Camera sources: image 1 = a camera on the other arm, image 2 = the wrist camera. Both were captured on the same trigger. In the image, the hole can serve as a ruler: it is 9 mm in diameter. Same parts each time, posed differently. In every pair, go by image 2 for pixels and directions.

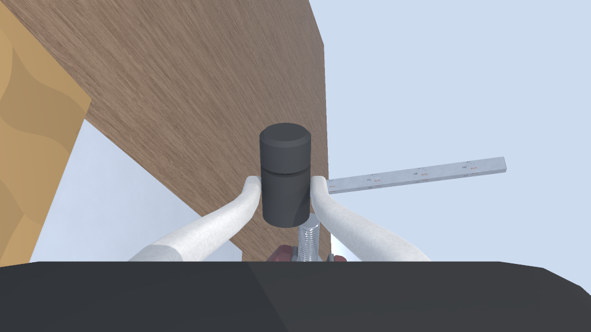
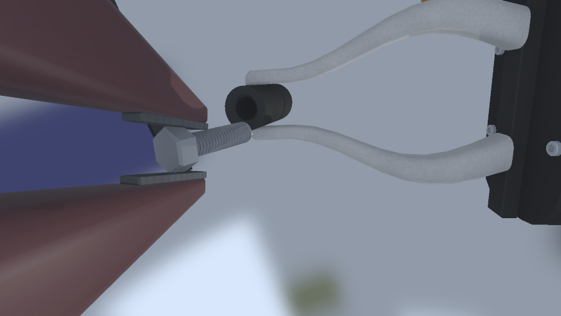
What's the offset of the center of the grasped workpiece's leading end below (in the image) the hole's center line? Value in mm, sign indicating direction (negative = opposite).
+8.3
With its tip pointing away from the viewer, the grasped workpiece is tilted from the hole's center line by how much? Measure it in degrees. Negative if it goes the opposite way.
-13
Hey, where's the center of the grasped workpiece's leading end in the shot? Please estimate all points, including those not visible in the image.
(244, 132)

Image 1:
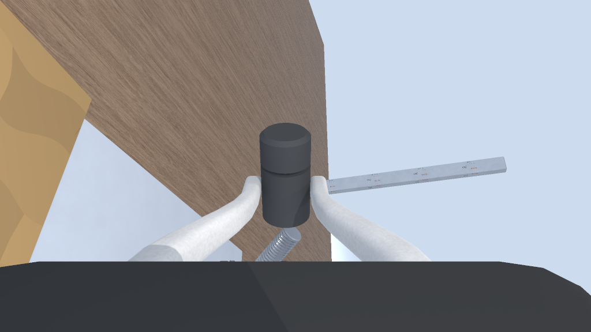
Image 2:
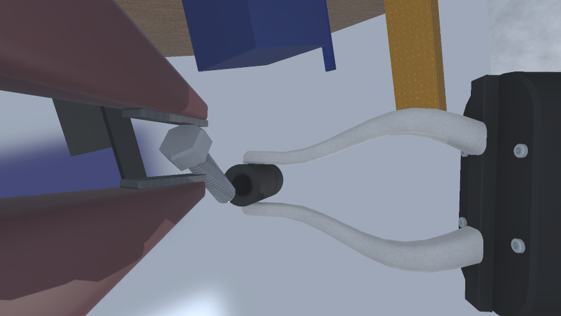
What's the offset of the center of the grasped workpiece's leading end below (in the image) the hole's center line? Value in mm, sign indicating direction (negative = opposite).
+2.0
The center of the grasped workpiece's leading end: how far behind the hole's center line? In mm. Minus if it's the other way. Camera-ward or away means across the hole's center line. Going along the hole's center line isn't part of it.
+2.3
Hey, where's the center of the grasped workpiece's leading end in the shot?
(225, 194)

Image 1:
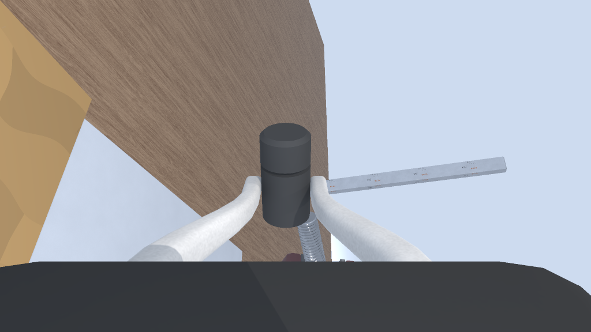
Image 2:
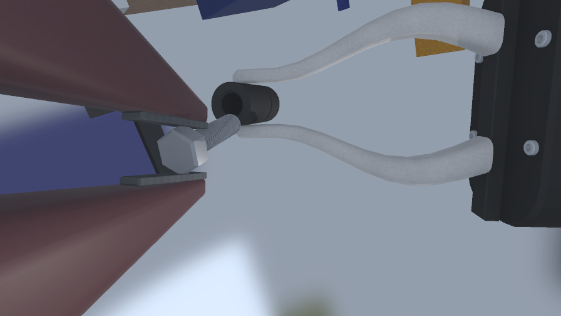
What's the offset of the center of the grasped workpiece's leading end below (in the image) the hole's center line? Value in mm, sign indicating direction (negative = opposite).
+7.2
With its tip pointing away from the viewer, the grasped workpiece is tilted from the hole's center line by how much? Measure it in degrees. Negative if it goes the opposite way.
0
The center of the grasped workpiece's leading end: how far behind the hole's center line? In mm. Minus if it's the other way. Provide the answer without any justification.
-0.3
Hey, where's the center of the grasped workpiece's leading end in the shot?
(231, 123)
